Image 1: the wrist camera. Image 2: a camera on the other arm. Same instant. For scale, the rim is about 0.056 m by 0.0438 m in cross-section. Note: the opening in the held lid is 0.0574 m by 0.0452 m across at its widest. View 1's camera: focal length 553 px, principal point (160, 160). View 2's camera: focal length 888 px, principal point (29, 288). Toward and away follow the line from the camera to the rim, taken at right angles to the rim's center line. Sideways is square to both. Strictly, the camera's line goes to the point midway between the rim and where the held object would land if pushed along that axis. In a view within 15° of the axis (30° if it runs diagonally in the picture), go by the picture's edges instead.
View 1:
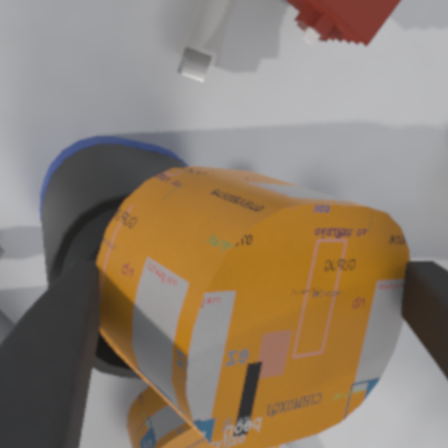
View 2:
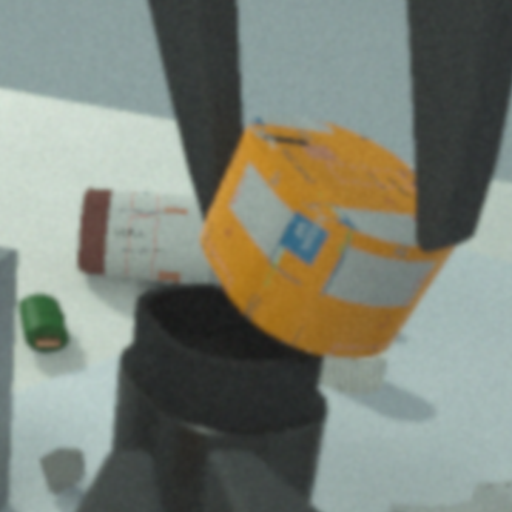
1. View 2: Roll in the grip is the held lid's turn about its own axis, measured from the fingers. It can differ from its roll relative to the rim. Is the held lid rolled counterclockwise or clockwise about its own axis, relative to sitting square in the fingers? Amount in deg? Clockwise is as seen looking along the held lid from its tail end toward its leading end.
12° clockwise
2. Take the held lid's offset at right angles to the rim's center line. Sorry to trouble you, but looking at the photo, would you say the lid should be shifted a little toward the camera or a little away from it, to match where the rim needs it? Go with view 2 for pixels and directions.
toward
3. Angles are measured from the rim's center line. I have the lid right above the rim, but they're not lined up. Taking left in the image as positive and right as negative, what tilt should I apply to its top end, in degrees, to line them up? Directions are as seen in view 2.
16°
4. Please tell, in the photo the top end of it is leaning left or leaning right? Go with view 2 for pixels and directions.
right
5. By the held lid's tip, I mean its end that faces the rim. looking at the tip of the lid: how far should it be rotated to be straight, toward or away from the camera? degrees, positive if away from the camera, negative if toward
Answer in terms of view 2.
-11°
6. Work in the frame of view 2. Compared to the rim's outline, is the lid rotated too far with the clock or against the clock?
against
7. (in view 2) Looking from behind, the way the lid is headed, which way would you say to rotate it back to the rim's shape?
Clockwise.
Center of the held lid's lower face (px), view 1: (205, 265)
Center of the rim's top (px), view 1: (172, 309)
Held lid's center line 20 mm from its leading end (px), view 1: (263, 297)
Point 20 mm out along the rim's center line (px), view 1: (194, 355)
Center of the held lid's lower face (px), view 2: (293, 282)
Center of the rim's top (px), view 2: (226, 320)
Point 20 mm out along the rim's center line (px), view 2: (235, 250)
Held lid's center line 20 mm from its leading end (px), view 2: (326, 221)
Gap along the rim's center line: 10.1 mm
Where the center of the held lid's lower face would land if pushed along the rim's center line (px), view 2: (288, 317)
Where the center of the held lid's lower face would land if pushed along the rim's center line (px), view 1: (193, 247)
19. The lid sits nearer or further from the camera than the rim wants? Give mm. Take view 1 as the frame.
Nearer, 13.2 mm.
